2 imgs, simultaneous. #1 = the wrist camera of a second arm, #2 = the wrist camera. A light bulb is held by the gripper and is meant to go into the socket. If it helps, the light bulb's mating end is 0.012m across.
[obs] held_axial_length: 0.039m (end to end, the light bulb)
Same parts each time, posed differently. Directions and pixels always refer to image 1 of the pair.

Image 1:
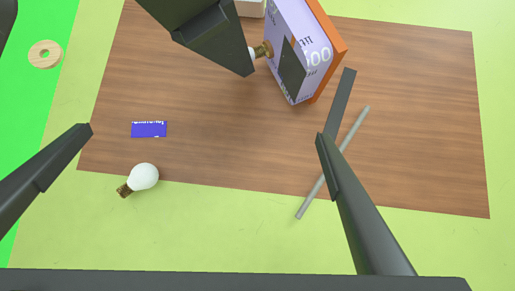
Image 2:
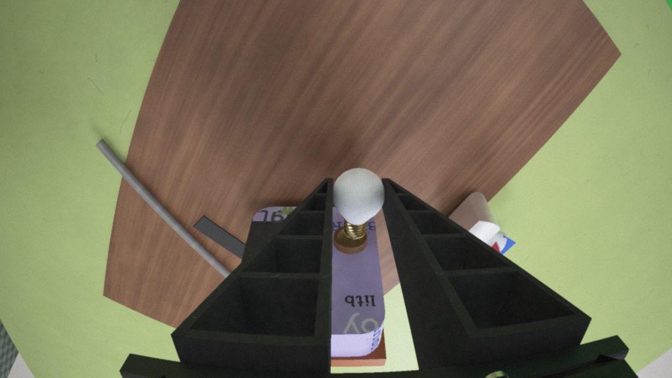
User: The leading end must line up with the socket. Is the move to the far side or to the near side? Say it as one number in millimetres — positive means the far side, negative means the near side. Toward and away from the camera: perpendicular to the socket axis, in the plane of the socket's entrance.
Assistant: -2.8

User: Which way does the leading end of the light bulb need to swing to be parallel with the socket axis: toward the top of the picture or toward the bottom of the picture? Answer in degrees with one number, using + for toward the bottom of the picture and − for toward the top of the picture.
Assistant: -5

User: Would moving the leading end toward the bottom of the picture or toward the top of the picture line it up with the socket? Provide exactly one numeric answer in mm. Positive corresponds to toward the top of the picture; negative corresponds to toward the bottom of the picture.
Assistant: -0.9
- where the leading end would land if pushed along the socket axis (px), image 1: (265, 49)
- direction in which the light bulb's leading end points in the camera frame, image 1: [0.90, -0.36, 0.22]

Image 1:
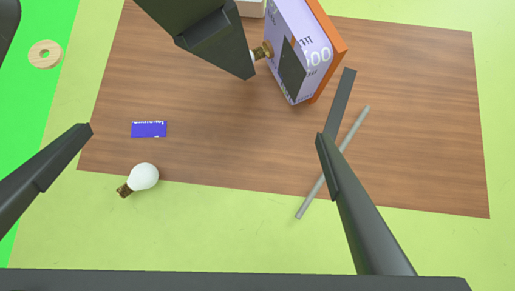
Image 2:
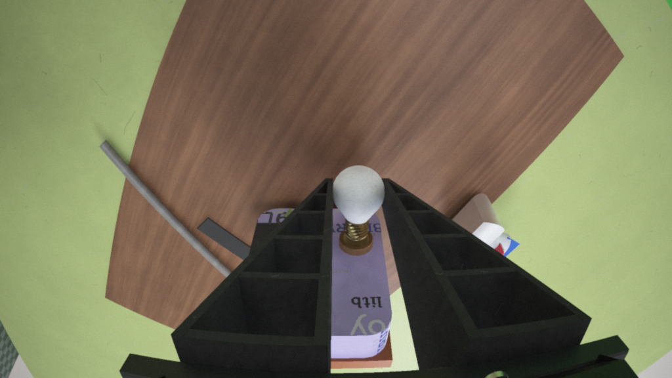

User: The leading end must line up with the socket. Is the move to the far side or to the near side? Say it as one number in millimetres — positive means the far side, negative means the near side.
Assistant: 0.0

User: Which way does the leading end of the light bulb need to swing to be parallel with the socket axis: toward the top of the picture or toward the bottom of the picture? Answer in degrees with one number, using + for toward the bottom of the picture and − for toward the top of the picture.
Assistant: 0

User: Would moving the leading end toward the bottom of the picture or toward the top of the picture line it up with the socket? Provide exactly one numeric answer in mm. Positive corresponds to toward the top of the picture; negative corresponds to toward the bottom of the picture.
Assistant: 0.0
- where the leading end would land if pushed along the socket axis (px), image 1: (266, 50)
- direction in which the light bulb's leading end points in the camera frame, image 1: [0.90, -0.42, 0.12]

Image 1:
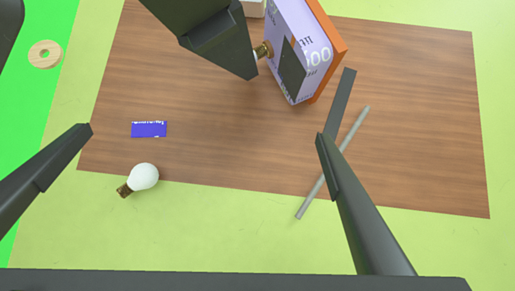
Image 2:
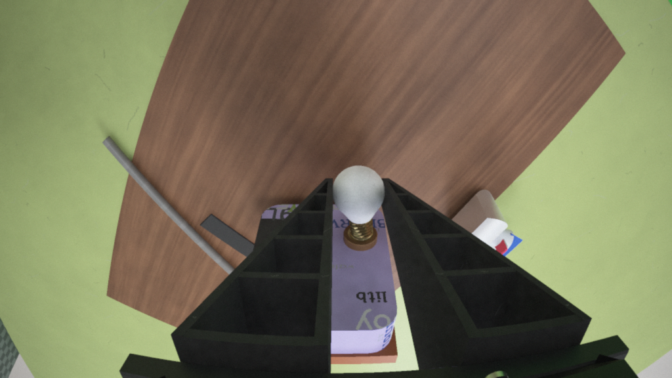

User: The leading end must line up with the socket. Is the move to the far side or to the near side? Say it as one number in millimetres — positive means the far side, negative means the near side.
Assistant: 1.0

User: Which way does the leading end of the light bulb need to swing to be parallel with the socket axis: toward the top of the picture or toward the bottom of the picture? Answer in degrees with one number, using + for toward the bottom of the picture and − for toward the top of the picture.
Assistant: 5

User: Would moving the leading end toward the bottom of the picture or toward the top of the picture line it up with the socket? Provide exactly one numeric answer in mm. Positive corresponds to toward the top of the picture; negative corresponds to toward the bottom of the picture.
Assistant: -1.2
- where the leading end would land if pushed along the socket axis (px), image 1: (266, 48)
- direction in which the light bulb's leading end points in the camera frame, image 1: [0.85, -0.51, 0.15]
